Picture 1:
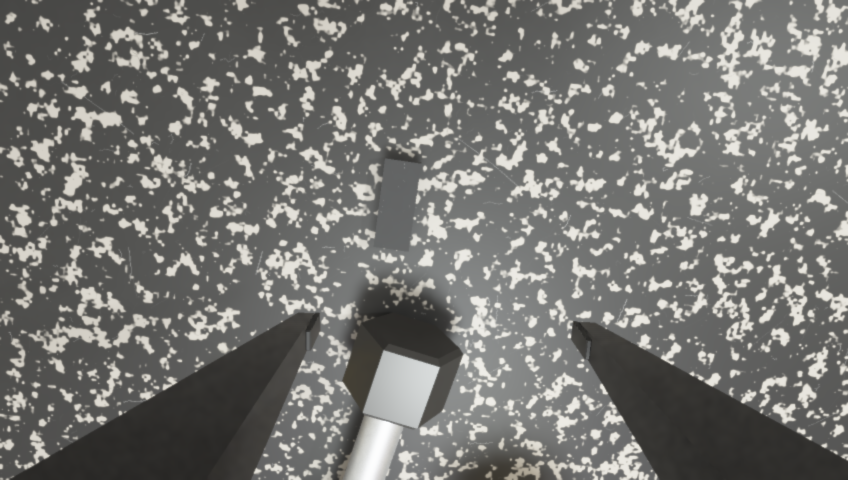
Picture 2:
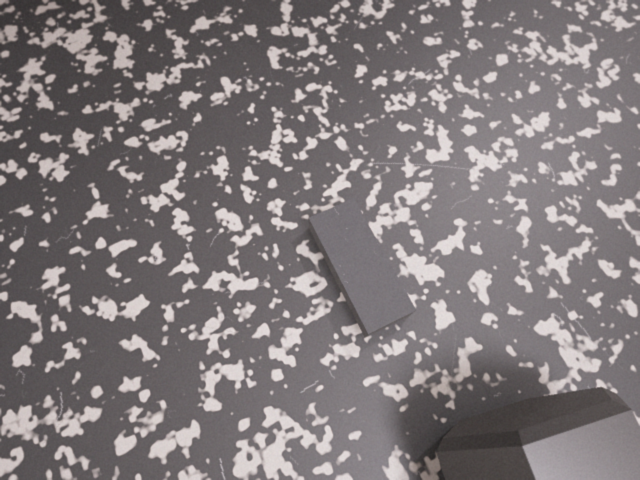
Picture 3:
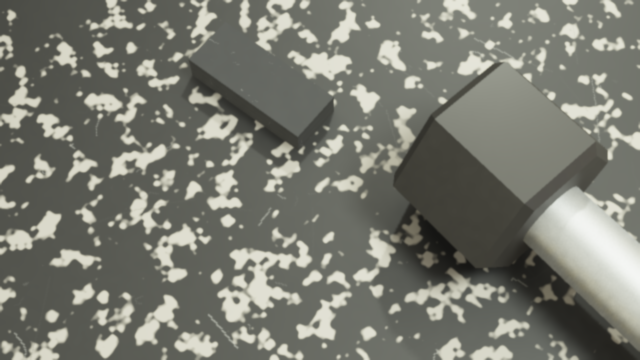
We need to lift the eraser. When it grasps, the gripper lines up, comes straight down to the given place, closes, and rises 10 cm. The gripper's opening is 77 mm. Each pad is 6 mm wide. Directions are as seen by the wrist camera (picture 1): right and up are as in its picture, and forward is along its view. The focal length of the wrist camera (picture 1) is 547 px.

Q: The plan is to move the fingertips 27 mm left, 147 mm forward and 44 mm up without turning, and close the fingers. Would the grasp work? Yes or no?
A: Yes
